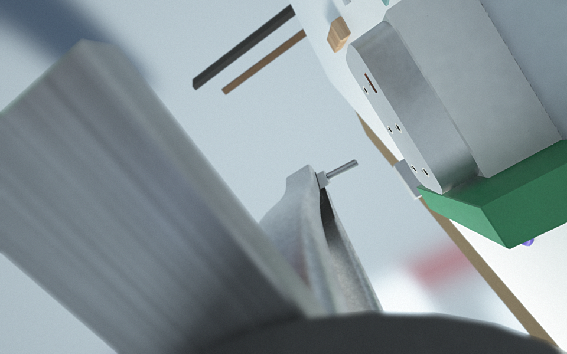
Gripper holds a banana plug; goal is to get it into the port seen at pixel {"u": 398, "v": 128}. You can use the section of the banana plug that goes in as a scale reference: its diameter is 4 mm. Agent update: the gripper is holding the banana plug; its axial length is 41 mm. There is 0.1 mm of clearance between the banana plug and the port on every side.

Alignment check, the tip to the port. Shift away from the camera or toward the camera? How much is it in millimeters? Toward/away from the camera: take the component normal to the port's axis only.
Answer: Hard to tell from this view: somewhere between 5.0 mm away and 16.0 mm away. I'd look again from closer, or from another side.

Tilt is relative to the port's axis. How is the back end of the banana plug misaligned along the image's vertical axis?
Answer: Tilted up
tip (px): (357, 161)
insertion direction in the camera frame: [0.83, -0.52, -0.20]
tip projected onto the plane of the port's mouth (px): (407, 132)
